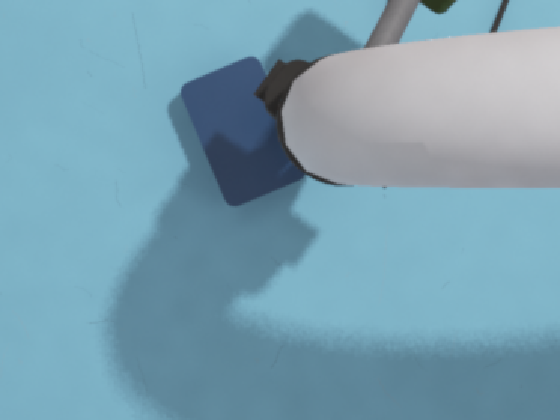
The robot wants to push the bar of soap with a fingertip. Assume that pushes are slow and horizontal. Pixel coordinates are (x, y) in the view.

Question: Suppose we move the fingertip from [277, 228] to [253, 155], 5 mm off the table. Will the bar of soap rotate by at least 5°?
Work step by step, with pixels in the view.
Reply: In the view, it goes mostly up.
The center of mass is at [243, 131].
The push's line passes through the center of mass.
Pushing up, through the center of mass, slides it with almost no turn.
Answer: No.
